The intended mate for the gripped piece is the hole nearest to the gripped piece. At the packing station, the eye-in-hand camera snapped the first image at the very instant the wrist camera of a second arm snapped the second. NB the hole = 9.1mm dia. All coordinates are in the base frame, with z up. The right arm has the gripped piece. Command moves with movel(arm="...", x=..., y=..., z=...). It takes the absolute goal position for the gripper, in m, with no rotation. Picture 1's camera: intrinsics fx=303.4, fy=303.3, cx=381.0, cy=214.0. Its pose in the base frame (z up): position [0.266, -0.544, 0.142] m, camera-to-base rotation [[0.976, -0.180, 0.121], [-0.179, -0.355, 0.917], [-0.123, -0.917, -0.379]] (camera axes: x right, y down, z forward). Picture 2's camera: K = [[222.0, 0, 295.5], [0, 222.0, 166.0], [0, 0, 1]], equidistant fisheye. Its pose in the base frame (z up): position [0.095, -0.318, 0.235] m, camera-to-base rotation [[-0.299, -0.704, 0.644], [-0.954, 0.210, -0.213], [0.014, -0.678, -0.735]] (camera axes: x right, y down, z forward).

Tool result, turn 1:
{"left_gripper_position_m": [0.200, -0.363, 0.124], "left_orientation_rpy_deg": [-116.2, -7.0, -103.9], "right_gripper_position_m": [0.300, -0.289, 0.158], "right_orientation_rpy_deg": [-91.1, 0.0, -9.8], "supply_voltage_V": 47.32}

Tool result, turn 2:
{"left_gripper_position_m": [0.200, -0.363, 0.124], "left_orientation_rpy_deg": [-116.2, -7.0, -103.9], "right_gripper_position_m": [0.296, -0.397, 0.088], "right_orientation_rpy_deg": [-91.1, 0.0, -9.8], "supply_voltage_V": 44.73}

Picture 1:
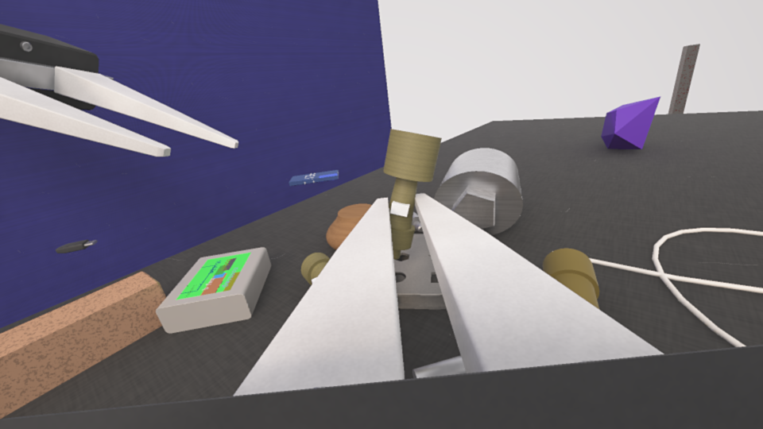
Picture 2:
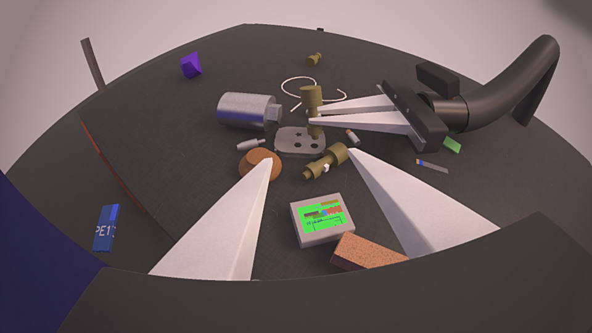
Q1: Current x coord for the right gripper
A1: 0.296 m

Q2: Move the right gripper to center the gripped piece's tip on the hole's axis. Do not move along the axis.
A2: movel(arm="right", x=0.297, y=-0.397, z=0.088)

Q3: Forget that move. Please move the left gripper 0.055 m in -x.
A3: movel(arm="left", x=0.145, y=-0.363, z=0.124)
